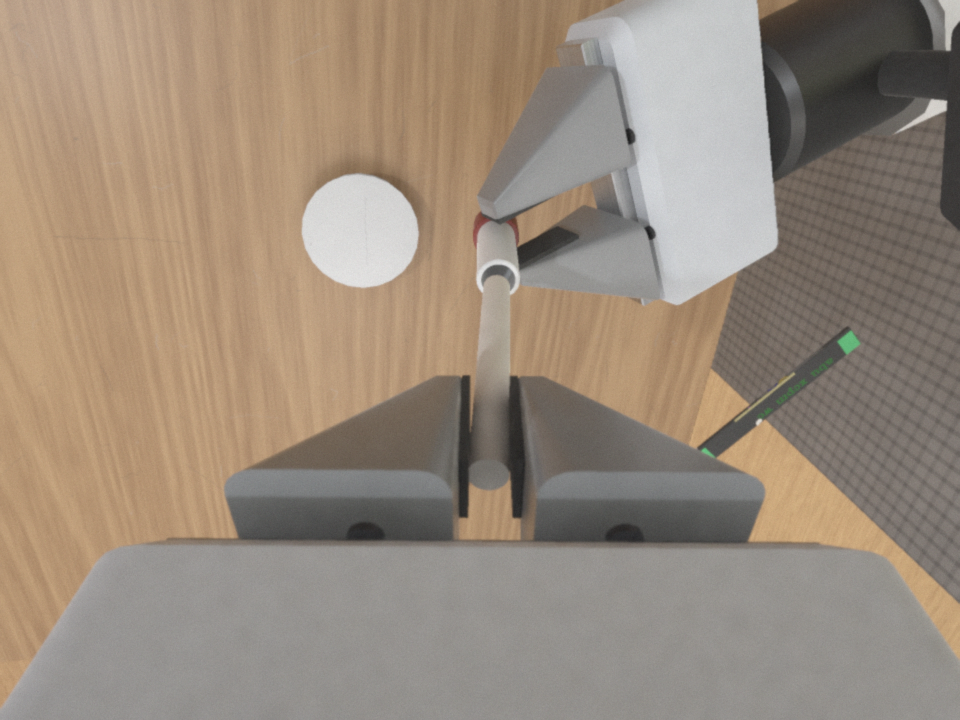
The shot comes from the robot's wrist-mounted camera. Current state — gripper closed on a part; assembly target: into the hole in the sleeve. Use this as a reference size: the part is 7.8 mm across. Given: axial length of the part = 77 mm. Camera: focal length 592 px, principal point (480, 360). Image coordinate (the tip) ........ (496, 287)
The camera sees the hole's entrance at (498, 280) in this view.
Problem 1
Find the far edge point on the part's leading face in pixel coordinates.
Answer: (497, 299)

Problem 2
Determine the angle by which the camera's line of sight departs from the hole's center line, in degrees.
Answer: 26°

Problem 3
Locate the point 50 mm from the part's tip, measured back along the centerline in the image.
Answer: (492, 388)

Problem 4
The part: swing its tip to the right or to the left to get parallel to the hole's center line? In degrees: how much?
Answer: left, 2°

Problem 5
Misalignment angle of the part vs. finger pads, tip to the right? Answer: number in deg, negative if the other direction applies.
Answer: 2

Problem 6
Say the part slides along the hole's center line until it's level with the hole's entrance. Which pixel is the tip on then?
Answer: (496, 280)

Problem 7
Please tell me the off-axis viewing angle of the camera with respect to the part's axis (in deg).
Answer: 26°

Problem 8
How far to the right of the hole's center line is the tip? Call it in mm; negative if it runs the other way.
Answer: -0.6

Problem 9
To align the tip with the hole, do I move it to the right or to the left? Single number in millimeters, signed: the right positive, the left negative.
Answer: 0.6

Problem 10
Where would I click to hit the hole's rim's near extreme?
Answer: (497, 264)

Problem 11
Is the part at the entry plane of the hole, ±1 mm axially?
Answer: no

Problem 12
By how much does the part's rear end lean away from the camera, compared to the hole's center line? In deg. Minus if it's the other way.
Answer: 0
